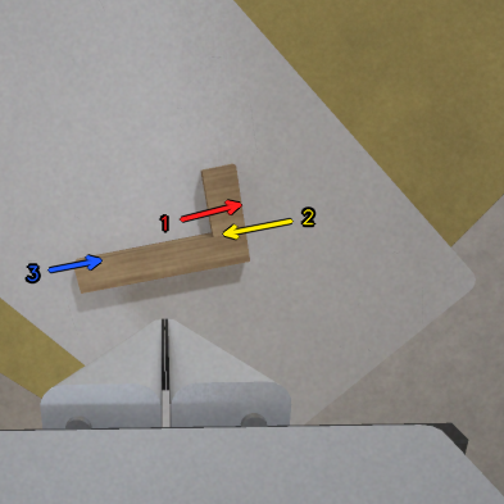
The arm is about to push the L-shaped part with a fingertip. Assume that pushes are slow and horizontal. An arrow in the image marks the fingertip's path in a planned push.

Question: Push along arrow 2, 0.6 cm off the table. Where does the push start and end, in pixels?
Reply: From (290, 221) to (225, 233)

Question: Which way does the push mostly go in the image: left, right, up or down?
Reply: left

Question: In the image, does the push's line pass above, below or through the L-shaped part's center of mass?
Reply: Through it

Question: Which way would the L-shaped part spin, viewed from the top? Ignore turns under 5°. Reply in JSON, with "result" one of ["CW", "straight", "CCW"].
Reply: {"result": "straight"}
